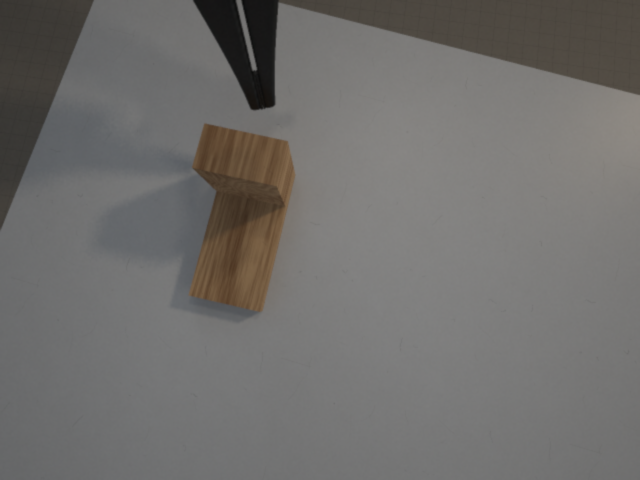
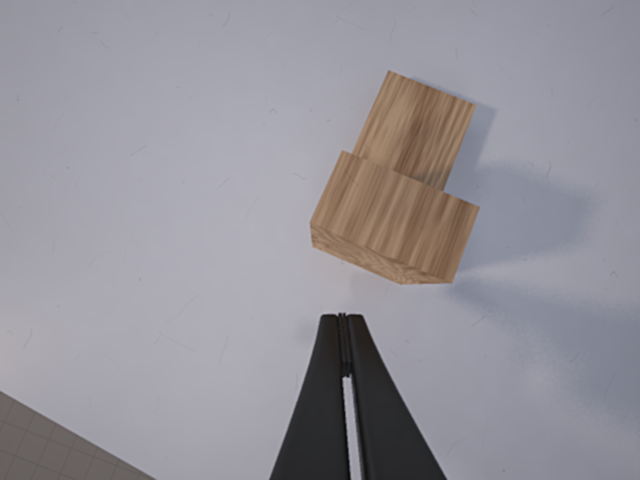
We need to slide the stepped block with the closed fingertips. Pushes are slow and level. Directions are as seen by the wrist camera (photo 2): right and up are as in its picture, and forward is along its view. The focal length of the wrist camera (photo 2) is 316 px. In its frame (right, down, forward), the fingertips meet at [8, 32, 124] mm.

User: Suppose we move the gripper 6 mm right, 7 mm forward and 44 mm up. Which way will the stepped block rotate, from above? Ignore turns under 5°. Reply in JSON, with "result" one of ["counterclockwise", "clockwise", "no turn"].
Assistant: {"result": "clockwise"}

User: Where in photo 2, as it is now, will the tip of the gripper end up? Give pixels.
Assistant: [354, 209]

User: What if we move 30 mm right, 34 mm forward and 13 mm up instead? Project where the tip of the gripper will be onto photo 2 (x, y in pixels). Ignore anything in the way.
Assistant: [397, 276]

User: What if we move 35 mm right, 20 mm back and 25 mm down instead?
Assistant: [451, 411]

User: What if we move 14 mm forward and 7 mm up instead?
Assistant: [339, 295]

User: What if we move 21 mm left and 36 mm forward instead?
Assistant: [294, 302]

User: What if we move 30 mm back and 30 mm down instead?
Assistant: [348, 447]
